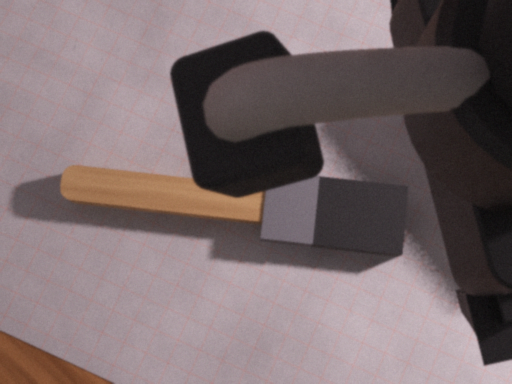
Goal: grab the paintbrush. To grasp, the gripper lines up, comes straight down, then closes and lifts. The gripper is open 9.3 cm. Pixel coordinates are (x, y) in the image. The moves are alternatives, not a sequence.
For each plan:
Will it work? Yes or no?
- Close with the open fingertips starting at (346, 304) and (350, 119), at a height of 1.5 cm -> No
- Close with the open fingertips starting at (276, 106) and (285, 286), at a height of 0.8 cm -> Yes
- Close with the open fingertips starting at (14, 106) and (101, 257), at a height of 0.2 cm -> No
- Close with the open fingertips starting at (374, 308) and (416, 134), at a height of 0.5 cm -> Yes
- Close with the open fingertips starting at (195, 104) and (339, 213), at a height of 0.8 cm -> No
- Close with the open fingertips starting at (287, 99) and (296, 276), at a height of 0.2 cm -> Yes
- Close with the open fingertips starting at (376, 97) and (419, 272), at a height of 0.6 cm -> No
